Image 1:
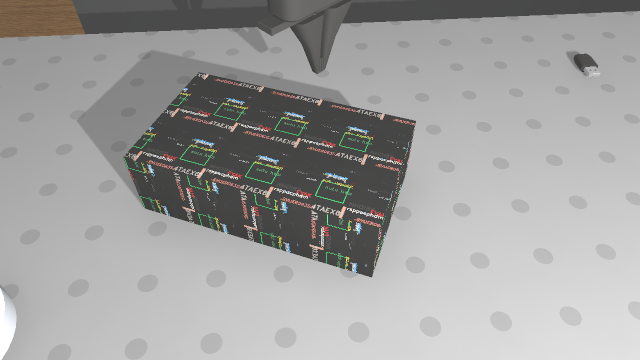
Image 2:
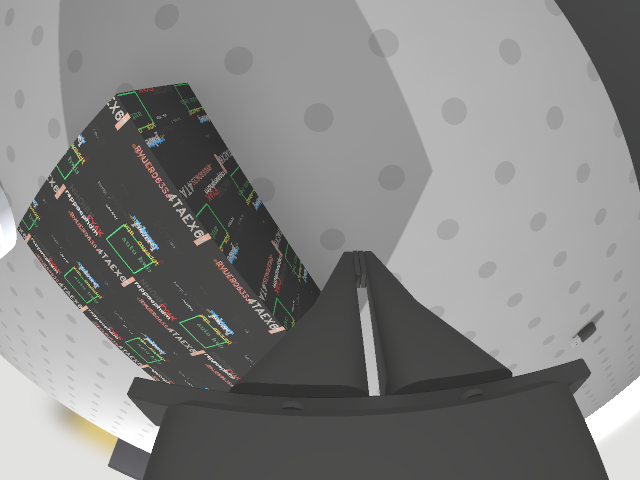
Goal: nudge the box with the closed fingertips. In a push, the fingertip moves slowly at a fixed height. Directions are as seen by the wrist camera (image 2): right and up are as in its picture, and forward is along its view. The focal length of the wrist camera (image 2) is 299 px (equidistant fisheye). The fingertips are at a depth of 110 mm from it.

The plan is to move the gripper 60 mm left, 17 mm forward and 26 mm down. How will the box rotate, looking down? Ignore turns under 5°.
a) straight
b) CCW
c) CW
a
